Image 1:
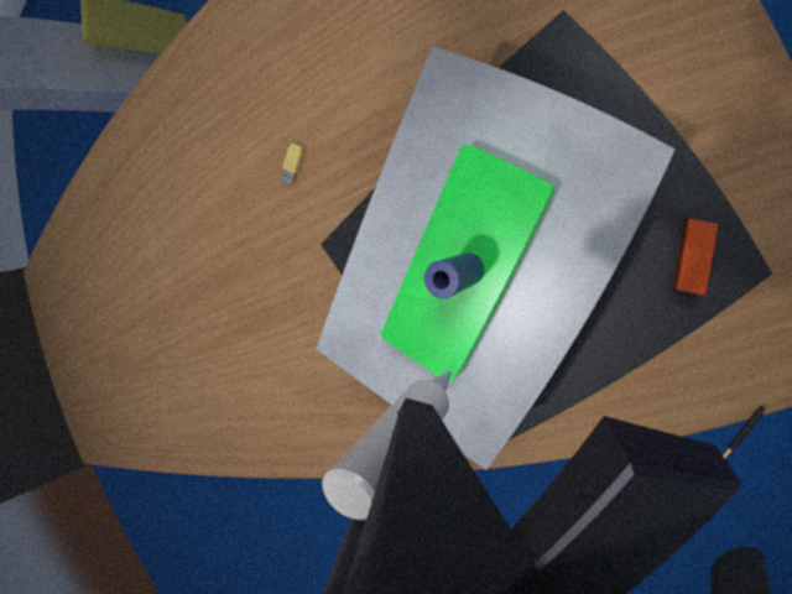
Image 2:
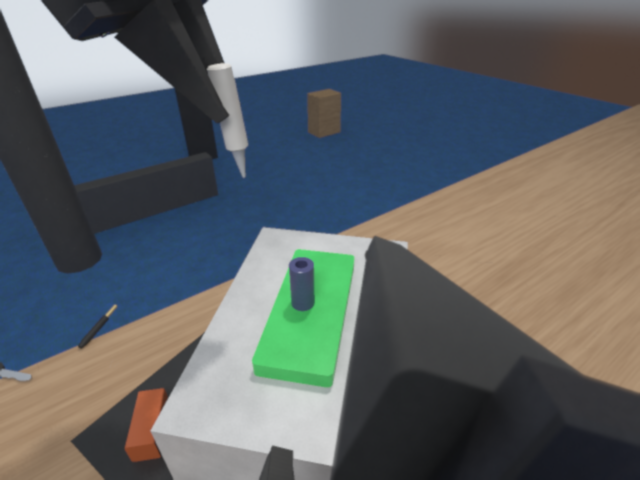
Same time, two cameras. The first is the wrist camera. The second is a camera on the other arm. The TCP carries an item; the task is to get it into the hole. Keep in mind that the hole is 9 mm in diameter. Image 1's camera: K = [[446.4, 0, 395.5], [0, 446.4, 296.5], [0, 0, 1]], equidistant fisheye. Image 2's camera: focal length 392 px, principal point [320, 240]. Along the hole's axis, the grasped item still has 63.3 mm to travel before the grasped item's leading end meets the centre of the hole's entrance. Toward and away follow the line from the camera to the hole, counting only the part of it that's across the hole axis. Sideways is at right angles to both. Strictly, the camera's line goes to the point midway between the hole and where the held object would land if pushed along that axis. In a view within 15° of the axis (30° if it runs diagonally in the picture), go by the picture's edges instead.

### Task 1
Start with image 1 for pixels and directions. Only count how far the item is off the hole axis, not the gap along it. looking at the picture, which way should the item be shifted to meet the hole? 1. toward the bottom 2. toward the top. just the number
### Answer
2
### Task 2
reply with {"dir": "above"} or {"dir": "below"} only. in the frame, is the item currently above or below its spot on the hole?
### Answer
{"dir": "below"}
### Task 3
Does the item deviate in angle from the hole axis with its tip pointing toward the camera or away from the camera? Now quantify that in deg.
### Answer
away, 2°
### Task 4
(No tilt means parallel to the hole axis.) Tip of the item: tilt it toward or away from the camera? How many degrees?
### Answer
Toward, 2°
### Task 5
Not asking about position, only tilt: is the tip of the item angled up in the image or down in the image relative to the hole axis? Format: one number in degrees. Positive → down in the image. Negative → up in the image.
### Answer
-5
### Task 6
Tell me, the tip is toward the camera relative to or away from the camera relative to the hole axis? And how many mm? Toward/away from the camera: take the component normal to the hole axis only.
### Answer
toward, 16 mm
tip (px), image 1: [449, 372]
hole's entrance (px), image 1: [441, 279]
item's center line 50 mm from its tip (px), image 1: [380, 459]
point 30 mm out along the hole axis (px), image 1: [411, 291]
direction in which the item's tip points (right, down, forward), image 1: [0.41, -0.25, 0.88]
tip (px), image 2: [244, 176]
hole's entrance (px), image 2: [301, 264]
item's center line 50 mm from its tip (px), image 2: [225, 94]
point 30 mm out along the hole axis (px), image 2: [299, 228]
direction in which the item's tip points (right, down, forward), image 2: [0.10, 0.83, 0.55]
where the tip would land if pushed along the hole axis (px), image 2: [254, 256]
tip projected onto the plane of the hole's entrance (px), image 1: [503, 324]
